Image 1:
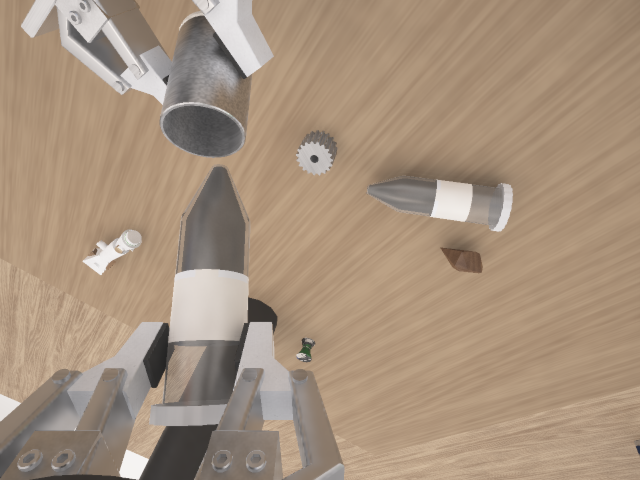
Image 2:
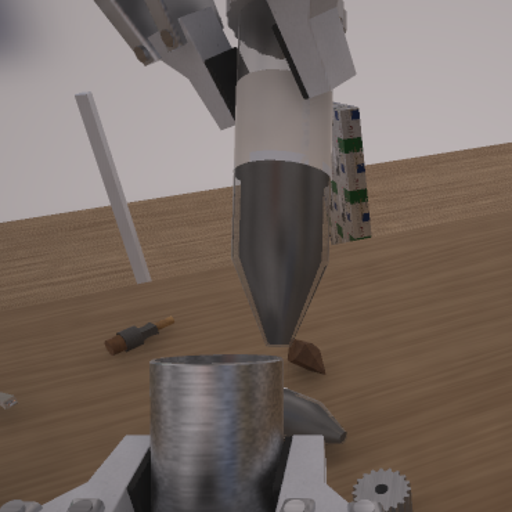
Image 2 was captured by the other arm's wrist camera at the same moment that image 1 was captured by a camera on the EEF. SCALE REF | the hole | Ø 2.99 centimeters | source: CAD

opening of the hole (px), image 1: (203, 133)
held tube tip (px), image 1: (220, 168)
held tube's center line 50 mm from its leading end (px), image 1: (212, 279)
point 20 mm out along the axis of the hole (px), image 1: (196, 176)
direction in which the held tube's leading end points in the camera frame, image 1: [-0.03, -0.94, 0.34]
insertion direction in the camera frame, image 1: [0.00, -0.92, 0.40]
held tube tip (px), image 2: (278, 347)
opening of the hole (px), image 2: (218, 358)
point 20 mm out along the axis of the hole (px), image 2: (218, 280)
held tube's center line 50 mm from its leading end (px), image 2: (283, 176)
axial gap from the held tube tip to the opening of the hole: 2.0 mm
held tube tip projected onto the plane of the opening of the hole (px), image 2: (278, 353)
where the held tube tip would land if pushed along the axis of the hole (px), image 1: (220, 164)

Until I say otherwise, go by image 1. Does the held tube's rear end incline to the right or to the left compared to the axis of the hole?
right

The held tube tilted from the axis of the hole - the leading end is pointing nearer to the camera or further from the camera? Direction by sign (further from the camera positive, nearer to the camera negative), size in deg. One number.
-3.2

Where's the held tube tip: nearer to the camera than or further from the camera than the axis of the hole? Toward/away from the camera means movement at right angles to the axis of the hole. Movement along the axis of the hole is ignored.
further

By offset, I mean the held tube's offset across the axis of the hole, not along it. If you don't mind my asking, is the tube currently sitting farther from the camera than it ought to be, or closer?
farther

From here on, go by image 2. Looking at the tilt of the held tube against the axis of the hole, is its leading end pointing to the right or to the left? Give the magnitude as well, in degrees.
left, 2.1°

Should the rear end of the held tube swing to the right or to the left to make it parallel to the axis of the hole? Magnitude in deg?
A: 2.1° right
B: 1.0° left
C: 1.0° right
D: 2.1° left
D
